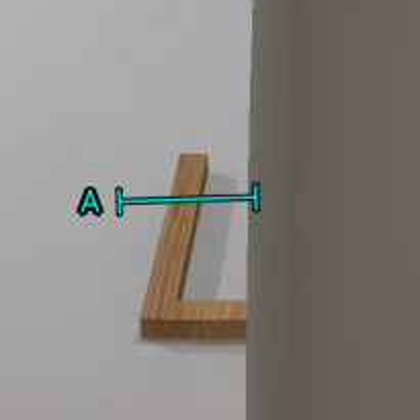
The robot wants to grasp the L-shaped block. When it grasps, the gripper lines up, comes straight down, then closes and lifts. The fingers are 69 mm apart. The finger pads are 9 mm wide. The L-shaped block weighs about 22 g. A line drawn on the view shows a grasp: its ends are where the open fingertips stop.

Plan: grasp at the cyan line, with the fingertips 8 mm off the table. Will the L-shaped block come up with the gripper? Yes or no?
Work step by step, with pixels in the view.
Open fingertips: (119, 201) and (255, 197)
Way in: clear.
The fingers overlap it by 3 mm from their tips.
Width at the pads: 14 mm
Once gripped, the pads press on it head-on.
Weight: about 22 g
Center of mass: (211, 267), 61 mm horizontally from the middle of where it's gripped
The pads can hold that.
Answer: Yes
